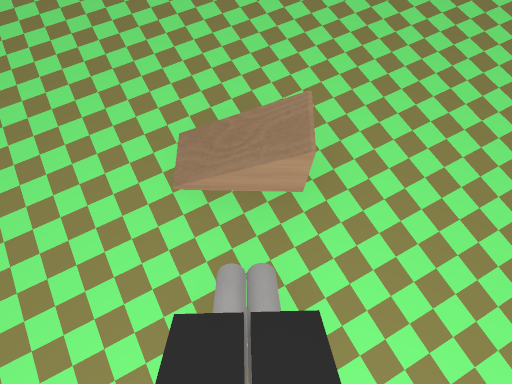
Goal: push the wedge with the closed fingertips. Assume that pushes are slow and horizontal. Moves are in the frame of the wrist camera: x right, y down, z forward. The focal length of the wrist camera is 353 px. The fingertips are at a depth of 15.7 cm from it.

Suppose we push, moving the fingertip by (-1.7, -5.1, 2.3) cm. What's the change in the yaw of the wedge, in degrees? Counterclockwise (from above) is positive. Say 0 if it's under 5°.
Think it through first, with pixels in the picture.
The push goes from (246, 275) to (214, 165).
In the picture, it goes mostly up.
The center of mass is at (257, 150).
The push's line passes left of the center of mass.
Pushing up, left of the center of mass, turns it clockwise.
Answer: -22

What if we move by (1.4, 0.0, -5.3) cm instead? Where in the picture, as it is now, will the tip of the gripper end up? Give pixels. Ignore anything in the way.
(288, 317)

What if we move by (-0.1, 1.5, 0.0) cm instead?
(245, 309)

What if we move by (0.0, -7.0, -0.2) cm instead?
(246, 117)

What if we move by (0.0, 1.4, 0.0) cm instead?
(246, 305)
